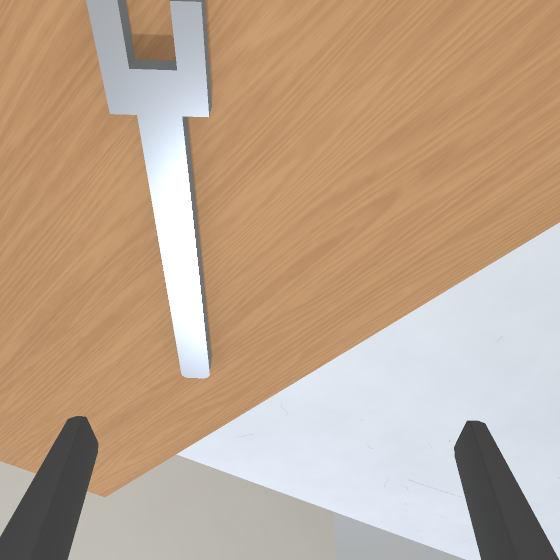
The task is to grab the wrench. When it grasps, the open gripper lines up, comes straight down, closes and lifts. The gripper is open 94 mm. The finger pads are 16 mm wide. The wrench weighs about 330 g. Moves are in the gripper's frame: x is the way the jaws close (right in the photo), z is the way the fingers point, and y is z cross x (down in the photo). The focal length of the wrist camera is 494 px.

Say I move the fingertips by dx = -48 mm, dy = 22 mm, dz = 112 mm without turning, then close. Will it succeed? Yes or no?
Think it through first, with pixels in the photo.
Open fingertips: [68, 230] and [276, 233]
Their height above the table: 13 mm
Way in: clear.
Between the pads: nothing. They close 3 mm short of it.
Answer: No

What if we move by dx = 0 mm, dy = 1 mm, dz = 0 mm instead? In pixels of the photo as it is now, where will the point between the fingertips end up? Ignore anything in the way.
[276, 434]

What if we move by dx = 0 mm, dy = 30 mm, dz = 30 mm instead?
[277, 399]

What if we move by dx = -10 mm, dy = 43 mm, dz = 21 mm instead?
[247, 443]

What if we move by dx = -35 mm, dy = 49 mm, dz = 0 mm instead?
[167, 511]
